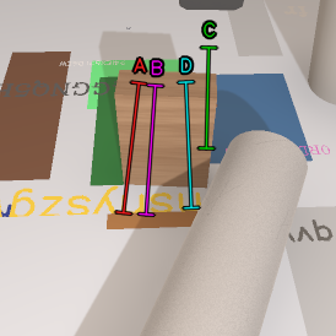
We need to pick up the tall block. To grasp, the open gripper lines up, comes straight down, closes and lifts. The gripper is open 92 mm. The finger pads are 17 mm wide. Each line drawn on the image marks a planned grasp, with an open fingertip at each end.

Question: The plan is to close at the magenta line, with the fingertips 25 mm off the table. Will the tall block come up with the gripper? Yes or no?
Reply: Yes
